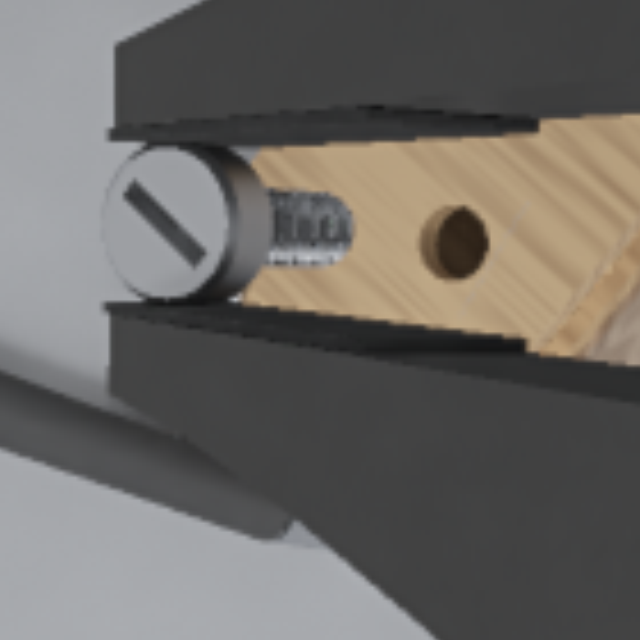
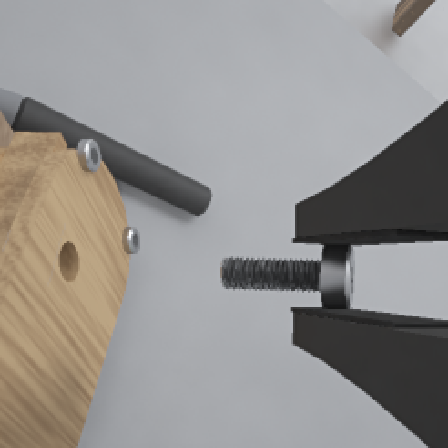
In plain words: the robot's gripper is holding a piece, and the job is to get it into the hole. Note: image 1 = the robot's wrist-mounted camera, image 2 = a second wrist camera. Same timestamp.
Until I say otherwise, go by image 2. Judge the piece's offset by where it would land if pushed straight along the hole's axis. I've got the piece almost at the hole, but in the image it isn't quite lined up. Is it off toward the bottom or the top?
bottom
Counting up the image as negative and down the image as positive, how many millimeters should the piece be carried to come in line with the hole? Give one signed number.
-1 mm
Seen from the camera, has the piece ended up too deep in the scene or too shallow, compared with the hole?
Too shallow
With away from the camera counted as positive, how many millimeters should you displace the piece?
2 mm
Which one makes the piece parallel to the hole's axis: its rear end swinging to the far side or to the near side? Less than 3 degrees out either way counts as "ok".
ok
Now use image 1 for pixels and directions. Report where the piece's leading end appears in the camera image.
[324, 229]
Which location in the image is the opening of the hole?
[453, 243]
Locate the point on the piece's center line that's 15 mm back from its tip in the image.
[225, 225]
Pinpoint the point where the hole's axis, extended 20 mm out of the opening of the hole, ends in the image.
[357, 241]
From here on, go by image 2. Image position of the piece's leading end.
[224, 272]
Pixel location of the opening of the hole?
[69, 262]
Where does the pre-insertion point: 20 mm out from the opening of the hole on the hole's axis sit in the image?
[176, 265]
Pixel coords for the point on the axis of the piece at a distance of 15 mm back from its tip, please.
[308, 275]
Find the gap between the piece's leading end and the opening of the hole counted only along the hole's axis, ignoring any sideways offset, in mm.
29 mm
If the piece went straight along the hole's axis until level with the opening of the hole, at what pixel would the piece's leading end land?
[64, 266]
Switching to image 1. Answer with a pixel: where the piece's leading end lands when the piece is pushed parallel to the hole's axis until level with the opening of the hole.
[471, 234]
